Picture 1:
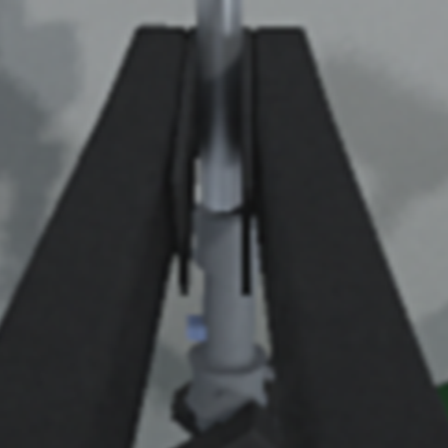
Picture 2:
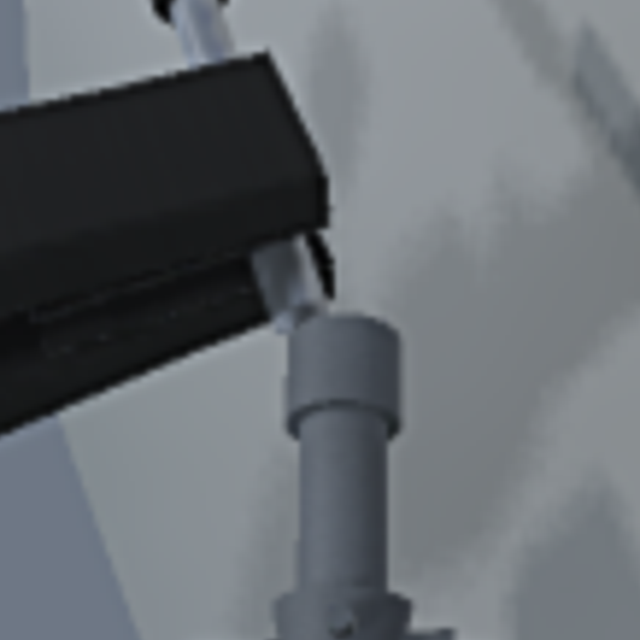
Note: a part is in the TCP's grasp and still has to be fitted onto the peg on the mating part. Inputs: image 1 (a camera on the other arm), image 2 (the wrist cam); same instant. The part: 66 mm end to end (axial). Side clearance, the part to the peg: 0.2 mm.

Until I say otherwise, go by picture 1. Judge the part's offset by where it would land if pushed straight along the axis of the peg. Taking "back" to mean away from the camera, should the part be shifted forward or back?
forward
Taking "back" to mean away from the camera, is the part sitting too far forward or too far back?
too far back
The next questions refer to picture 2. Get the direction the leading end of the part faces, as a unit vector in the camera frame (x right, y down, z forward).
[-0.01, -0.85, 0.52]
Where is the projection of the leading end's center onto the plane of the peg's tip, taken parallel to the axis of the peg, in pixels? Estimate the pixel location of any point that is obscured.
(334, 314)
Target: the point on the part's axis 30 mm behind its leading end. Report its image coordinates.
(342, 595)
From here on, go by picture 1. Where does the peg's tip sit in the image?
(221, 204)
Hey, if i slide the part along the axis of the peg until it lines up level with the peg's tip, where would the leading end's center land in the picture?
(231, 191)
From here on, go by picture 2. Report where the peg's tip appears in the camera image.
(305, 330)
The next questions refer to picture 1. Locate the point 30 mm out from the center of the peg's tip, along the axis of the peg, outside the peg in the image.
(223, 320)
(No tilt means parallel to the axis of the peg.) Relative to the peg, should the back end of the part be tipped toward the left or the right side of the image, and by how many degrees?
Toward the right side, 2 degrees
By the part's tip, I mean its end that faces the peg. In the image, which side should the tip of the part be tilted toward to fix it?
Left
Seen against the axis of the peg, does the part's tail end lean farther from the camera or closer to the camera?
closer
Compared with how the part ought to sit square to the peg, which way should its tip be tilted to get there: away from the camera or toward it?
Toward it
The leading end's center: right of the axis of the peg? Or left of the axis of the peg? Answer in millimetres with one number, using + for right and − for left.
2
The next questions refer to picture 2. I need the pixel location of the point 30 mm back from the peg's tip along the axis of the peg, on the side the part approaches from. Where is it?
(388, 564)
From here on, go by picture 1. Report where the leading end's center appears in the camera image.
(231, 207)
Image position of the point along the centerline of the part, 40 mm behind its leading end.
(226, 392)
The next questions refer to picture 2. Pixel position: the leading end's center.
(344, 340)
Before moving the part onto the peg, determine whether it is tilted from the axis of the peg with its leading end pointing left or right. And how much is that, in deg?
right, 18 degrees
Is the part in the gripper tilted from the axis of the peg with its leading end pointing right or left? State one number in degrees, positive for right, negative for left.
18
